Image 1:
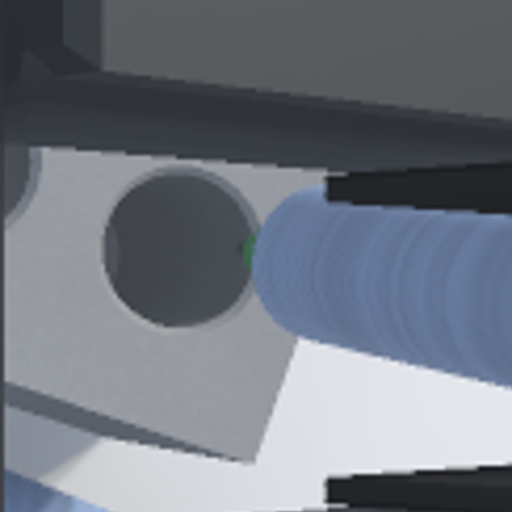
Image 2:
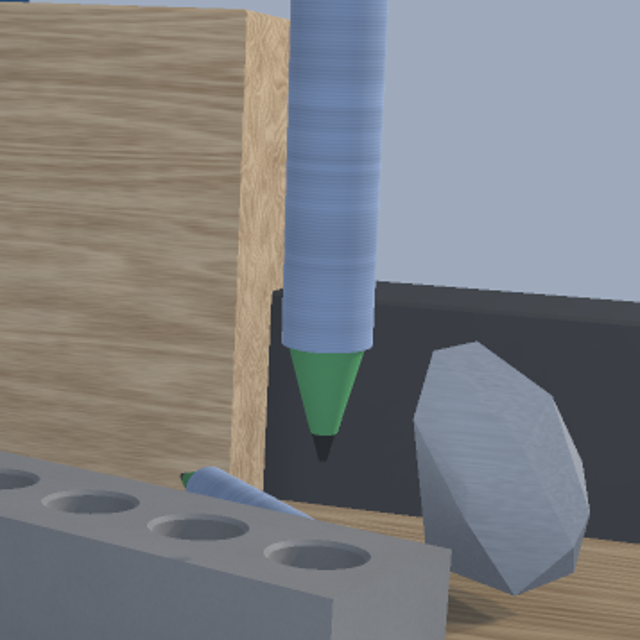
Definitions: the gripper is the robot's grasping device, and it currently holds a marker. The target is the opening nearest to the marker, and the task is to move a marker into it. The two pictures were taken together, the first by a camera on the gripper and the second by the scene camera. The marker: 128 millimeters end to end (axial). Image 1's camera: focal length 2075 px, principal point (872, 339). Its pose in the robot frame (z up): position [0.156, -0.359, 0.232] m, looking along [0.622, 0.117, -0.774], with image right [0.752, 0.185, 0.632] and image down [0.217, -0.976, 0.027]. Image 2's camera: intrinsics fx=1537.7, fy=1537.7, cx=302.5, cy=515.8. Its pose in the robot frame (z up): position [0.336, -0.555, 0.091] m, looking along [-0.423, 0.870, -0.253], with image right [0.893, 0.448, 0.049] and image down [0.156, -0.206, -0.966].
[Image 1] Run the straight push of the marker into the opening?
Not yet. Tilt the marker's rear end 4 degrees up in the image, pivoting on its leading end. Then push it straight in.
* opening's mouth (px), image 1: (182, 250)
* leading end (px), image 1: (244, 249)
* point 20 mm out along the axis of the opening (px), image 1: (261, 249)
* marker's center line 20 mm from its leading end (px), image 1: (332, 264)
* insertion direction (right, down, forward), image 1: [-0.63, -0.03, 0.77]
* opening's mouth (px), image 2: (317, 554)
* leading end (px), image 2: (322, 460)
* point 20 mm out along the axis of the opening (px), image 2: (323, 433)
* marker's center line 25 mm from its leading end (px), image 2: (328, 305)
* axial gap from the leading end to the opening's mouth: 15.5 mm
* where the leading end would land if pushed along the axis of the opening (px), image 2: (317, 554)
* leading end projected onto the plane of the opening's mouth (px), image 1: (183, 250)

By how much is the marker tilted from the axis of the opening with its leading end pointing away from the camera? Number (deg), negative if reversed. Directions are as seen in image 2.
4
